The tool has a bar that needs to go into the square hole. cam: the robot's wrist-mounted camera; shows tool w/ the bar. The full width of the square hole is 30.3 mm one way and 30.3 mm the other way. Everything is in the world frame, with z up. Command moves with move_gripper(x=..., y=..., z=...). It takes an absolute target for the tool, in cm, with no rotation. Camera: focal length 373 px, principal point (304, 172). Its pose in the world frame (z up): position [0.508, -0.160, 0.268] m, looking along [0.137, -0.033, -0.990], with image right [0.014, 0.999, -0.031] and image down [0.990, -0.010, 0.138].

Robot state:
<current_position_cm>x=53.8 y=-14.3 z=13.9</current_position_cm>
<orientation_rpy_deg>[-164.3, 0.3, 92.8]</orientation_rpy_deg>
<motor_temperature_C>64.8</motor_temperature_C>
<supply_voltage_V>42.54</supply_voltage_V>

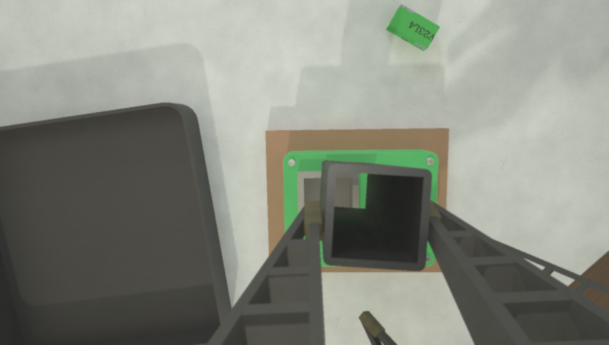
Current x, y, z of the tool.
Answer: x=53.8 y=-14.3 z=13.9
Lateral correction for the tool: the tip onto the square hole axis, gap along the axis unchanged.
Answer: move_gripper(x=54.9, y=-15.3, z=13.9)
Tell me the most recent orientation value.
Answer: [-164.3, 0.3, 92.8]
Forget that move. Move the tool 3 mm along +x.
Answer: move_gripper(x=54.1, y=-14.3, z=13.9)
